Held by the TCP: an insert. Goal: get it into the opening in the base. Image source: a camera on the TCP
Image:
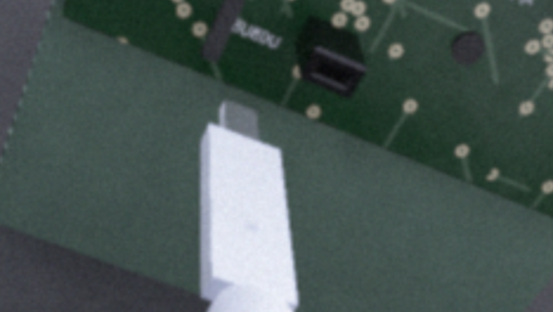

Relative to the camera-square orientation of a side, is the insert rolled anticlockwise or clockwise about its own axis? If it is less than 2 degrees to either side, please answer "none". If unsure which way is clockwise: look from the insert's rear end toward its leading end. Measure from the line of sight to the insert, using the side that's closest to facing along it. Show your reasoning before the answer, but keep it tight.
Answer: Across its leading end, its midline runs from (224, 104) to (251, 114)
Square to the camera, that would run from (222, 110) to (252, 108)
So it's rolled about 28° clockwise
Answer: clockwise
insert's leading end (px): (237, 109)
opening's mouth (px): (333, 74)
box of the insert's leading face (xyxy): [221, 99, 253, 119]
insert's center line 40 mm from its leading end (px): (248, 284)
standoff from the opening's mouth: 5.7 mm
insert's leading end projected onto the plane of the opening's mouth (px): (236, 90)
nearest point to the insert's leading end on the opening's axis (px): (337, 93)
